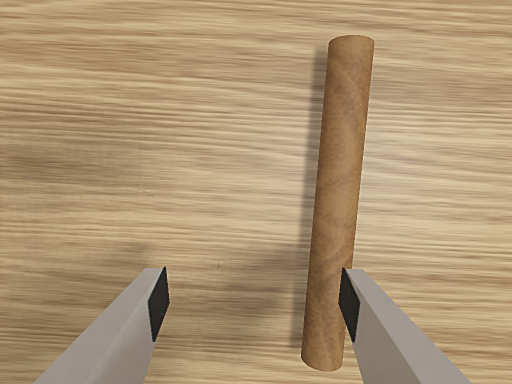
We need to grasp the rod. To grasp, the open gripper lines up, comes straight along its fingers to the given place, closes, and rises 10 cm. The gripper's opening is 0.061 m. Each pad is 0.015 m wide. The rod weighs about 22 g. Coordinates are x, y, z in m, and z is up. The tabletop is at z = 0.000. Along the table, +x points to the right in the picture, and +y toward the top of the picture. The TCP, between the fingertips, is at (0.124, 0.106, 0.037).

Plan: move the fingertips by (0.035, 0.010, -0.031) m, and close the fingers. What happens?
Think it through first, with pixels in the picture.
Open fingertips: (263, 238) and (399, 238)
Their height above the table: 0.006 m
Way in: clear.
The fingers overlap it by 0.015 m from their tips.
Width at the pads: 0.019 m
Once gripped, the pads press on it head-on.
Weight: about 22 g
Center of mass: (335, 207)
The pads can hold that.
Answer: It's held firmly, and lifts cleanly.
